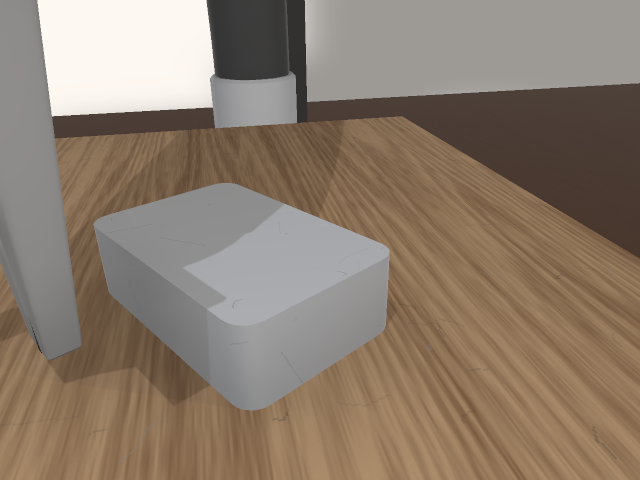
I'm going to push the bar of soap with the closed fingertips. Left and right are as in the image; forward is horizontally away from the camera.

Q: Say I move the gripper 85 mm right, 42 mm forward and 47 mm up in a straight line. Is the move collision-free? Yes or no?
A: No
